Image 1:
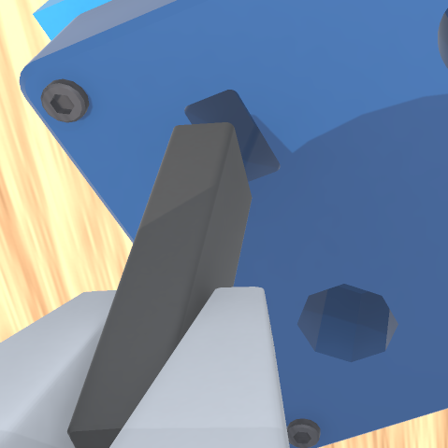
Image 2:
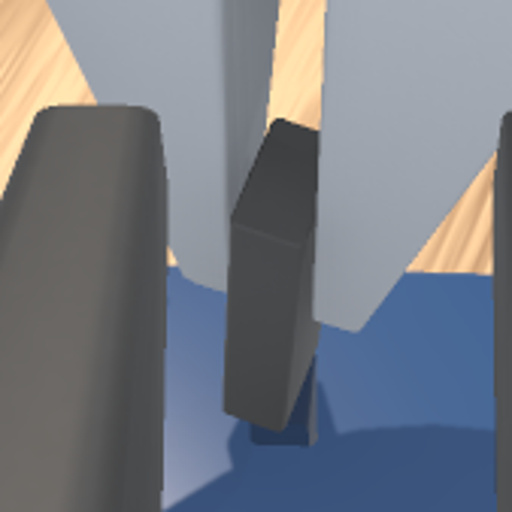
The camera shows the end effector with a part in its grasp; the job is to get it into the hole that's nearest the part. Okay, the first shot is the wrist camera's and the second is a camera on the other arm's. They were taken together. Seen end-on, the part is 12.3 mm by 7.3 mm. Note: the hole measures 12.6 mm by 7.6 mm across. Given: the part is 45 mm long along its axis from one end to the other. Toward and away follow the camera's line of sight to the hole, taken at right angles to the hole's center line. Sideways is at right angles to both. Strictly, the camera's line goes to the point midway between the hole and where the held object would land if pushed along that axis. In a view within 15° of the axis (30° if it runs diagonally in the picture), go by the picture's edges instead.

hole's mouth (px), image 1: [233, 139]
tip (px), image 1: [214, 163]
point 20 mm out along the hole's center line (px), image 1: [194, 222]
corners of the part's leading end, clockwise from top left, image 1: [171, 124], [233, 120], [253, 200], [196, 204]
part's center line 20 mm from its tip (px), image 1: [184, 273]
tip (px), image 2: [270, 375]
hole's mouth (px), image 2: [283, 396]
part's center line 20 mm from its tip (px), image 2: [277, 297]
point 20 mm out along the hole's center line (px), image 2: [292, 299]
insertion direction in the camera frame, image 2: [-0.07, 0.57, 0.82]
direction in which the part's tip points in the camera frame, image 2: [-0.07, 0.46, 0.89]
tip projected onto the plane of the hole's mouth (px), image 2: [268, 398]
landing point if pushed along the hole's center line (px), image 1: [223, 145]

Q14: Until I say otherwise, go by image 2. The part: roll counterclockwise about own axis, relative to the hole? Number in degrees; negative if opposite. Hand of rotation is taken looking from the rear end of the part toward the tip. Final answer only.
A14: -20

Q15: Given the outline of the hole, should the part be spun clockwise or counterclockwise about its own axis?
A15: counterclockwise

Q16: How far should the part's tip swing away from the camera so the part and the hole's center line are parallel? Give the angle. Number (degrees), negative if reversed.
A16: -8

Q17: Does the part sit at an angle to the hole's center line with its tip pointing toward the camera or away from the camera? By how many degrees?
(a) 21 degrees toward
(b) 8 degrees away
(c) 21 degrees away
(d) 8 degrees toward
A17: b

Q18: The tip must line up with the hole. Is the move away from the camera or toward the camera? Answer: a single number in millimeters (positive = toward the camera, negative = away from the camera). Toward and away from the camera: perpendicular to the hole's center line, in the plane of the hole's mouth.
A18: -0.4

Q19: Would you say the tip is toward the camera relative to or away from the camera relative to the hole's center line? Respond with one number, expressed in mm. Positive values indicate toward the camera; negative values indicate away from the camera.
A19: 0.4

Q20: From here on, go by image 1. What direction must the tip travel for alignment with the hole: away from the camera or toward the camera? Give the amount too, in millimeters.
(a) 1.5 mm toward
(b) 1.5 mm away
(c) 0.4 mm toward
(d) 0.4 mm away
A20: a

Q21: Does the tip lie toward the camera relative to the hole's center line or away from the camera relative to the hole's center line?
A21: away

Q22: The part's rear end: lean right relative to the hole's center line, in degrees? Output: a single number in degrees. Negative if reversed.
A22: 6

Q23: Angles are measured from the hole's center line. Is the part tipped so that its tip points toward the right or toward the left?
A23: Its tip points toward the left.
